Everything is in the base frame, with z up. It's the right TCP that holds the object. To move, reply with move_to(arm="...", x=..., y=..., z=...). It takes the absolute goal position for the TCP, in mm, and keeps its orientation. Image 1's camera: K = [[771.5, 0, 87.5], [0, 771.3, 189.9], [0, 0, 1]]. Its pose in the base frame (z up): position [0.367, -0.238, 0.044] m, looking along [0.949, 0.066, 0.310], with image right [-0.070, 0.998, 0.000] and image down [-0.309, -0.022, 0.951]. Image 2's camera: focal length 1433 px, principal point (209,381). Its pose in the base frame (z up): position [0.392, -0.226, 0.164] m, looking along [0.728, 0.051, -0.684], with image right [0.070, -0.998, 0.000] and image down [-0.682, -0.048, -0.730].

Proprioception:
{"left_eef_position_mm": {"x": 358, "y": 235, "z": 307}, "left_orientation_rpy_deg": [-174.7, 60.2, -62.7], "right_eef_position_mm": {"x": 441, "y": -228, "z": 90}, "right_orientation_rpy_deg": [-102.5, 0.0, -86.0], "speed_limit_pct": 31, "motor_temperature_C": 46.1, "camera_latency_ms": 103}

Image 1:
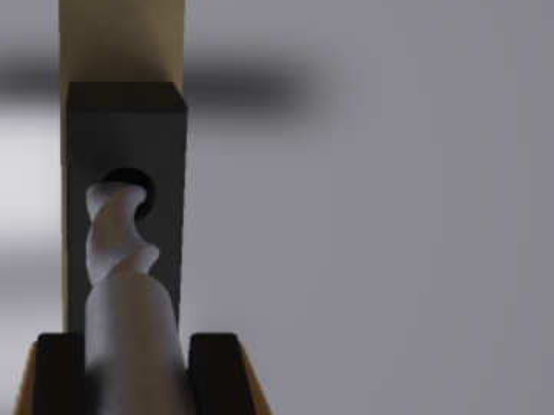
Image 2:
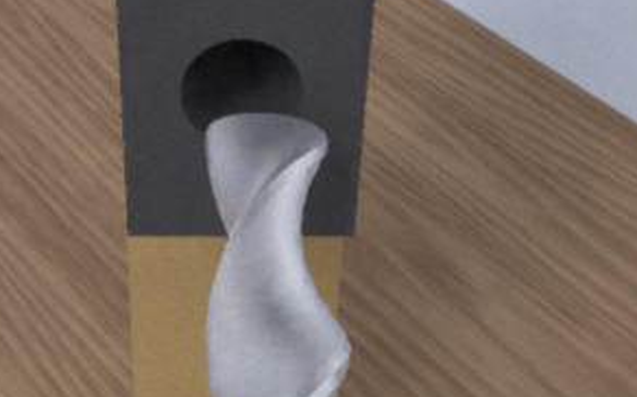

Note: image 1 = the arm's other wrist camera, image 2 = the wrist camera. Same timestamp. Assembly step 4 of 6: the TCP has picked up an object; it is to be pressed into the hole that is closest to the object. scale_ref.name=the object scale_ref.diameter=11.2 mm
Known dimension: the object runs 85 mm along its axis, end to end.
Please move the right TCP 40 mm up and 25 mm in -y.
move_to(arm="right", x=441, y=-253, z=130)

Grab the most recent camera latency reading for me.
103 ms
